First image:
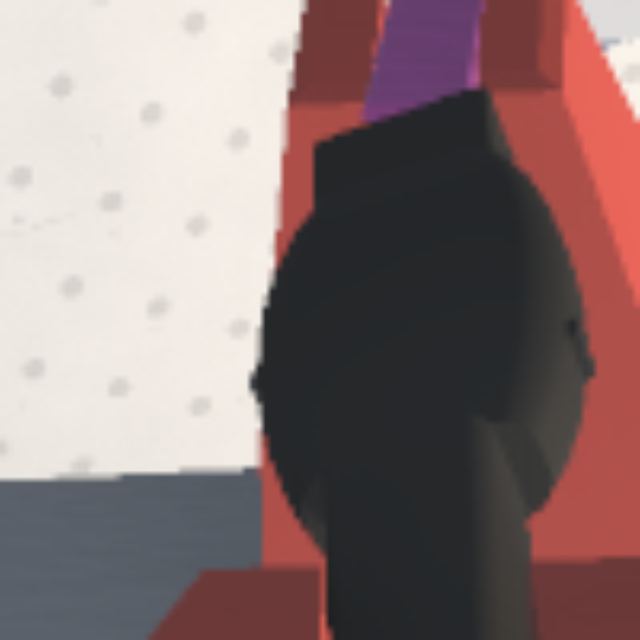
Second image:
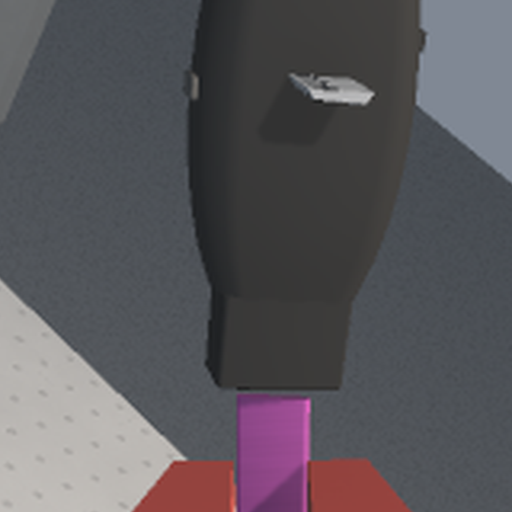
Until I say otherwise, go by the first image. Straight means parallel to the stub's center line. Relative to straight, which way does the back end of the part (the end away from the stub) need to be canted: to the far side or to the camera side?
Camera side

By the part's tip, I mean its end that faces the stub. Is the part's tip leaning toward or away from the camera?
It's leaning toward the camera.

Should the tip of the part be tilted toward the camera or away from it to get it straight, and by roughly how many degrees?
Away from the camera, 2°

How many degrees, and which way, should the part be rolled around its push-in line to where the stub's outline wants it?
19° clockwise.

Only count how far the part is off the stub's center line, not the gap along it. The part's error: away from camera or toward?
Away from the camera.

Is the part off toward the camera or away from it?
away

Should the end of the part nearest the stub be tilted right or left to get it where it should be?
right
